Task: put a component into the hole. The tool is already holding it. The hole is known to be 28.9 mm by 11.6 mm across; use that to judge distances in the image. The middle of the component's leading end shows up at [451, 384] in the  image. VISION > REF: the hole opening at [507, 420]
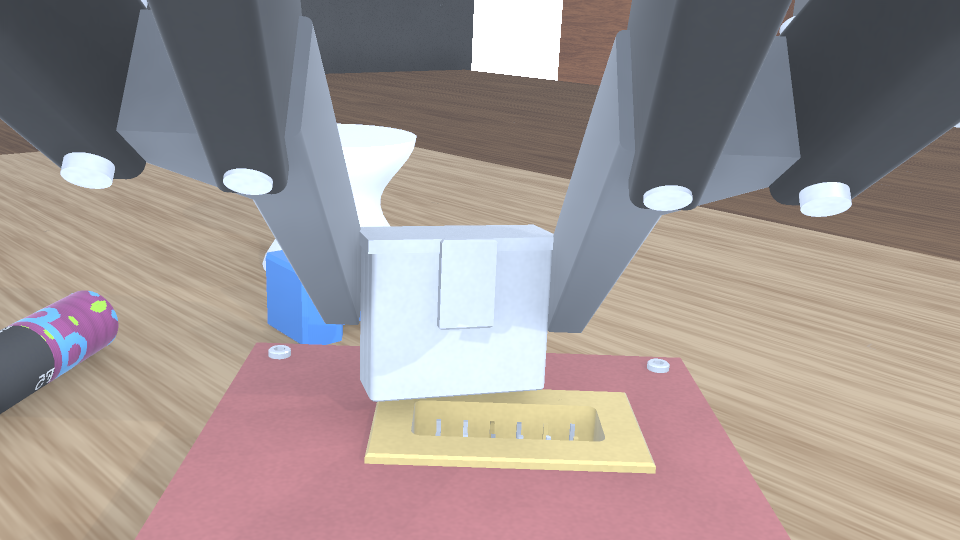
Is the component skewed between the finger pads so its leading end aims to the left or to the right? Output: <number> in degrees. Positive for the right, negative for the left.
0
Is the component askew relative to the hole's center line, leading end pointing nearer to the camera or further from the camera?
Nearer
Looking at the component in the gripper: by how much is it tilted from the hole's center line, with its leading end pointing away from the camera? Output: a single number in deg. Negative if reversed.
-5
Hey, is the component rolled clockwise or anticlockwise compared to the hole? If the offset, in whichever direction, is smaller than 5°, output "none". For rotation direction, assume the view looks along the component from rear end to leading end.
Anticlockwise
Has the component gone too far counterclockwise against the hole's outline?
Yes
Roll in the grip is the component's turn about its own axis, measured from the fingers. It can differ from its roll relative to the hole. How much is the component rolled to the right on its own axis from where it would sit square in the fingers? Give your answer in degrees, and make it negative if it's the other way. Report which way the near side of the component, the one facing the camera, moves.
16
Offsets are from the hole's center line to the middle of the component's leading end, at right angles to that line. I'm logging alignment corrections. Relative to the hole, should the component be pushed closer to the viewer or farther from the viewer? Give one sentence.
It should be pushed closer to the viewer.
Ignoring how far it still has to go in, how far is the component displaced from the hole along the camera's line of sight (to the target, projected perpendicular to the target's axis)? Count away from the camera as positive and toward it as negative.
+6.6 mm
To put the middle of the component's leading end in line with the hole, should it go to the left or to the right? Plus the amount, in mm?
Right, 9.0 mm
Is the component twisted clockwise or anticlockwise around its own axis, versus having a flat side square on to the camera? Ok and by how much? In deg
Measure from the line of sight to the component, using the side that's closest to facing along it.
Anticlockwise, 16°
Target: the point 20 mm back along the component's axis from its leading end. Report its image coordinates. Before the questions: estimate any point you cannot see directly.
[456, 262]
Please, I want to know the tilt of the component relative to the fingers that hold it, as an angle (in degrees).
57°
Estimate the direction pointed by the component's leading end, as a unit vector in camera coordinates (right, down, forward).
[-0.04, 0.98, 0.22]
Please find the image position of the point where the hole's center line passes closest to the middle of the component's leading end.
[507, 405]
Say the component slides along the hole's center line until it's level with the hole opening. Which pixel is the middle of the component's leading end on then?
[451, 398]
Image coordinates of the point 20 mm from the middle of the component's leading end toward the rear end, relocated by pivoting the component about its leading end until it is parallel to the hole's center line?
[456, 265]
